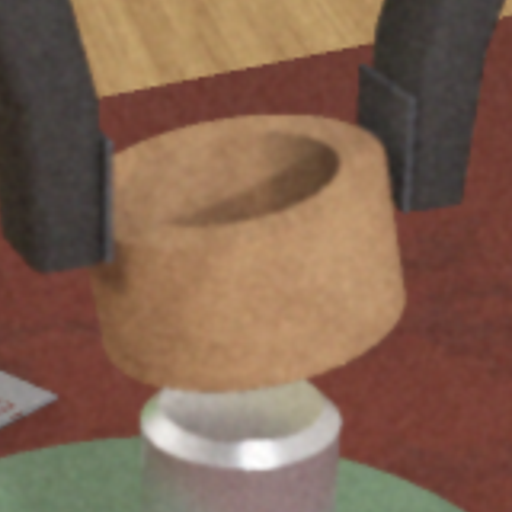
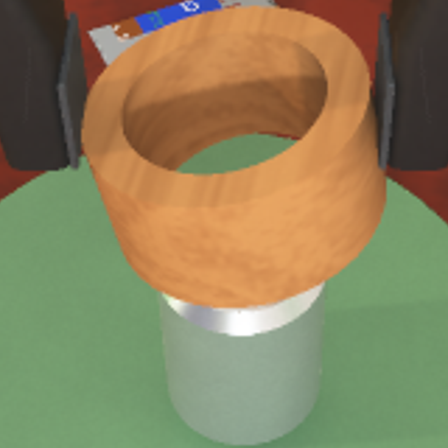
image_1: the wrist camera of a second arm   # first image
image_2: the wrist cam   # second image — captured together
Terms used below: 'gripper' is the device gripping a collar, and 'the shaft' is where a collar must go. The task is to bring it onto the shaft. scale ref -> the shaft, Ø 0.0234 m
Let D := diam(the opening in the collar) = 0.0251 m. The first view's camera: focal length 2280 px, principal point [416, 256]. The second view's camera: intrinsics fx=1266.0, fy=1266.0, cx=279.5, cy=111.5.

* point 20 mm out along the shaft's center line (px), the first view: [246, 248]
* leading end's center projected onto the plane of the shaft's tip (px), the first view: [252, 400]
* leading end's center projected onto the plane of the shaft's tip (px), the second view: [251, 252]
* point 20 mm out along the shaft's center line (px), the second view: [238, 153]

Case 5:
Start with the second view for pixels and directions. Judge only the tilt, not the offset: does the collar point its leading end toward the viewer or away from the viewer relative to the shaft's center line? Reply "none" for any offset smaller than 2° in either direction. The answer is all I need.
toward

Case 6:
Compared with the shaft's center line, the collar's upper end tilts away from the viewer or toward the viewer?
away
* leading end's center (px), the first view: [254, 317]
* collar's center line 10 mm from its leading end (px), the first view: [241, 240]
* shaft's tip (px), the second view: [241, 253]
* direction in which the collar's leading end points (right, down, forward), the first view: [0.12, 0.89, 0.44]
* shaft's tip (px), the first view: [241, 403]
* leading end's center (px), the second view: [250, 200]

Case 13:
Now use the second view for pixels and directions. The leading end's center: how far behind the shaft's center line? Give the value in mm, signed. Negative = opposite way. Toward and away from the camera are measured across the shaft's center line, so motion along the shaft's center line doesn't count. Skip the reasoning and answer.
0.0
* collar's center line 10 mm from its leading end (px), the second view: [236, 145]

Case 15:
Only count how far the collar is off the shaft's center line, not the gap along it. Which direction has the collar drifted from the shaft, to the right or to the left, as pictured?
It has drifted to the right.

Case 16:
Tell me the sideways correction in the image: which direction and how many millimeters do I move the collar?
Left, 1.4 mm

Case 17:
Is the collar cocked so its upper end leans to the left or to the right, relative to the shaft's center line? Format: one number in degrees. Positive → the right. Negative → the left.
-10
